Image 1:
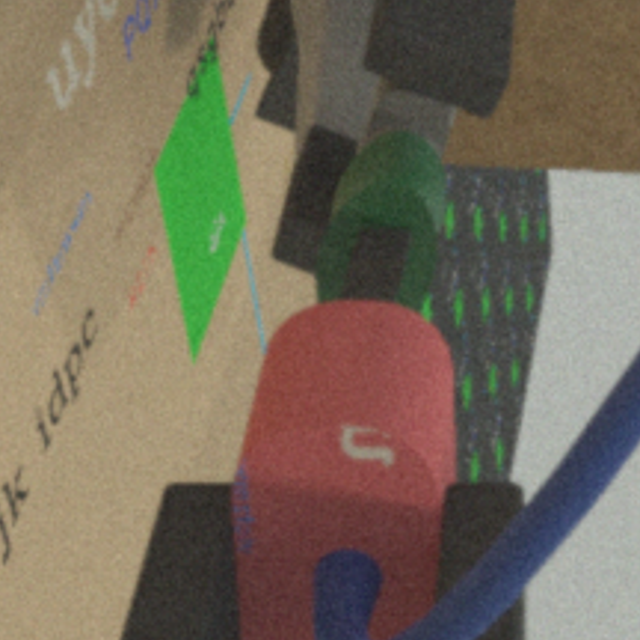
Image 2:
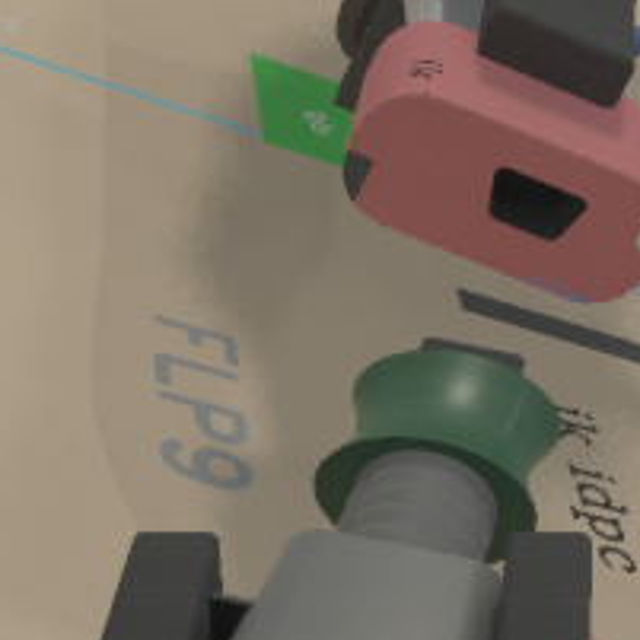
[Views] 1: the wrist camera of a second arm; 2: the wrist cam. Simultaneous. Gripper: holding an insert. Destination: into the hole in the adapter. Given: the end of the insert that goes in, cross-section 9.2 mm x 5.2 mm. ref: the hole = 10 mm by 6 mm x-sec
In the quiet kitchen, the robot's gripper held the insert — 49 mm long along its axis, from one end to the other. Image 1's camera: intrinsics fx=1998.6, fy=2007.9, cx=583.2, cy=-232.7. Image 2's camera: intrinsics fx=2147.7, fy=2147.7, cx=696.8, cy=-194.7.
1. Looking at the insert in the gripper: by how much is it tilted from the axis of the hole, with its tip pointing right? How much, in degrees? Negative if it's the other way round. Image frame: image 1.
-1

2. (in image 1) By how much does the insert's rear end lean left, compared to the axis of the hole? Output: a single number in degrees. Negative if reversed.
-1

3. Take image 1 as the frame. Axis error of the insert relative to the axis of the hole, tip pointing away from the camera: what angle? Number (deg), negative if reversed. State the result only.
-7

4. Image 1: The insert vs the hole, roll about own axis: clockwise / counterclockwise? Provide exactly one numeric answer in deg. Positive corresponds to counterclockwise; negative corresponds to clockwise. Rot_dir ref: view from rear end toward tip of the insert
17

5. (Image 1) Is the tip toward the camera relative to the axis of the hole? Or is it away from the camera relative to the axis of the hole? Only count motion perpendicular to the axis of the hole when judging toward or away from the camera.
away
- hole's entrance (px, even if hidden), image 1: [369, 439]
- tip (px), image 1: [368, 295]
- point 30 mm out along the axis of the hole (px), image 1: [400, 239]
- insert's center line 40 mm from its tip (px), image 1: [405, 133]
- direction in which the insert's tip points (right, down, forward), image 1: [0.00, 0.21, -0.98]
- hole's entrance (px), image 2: [532, 206]
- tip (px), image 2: [471, 369]
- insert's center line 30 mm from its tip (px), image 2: [394, 589]
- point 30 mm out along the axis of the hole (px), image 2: [516, 391]
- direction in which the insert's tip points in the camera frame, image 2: [0.09, -0.29, 0.95]
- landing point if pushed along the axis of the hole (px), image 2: [490, 215]
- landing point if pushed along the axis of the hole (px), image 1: [338, 473]
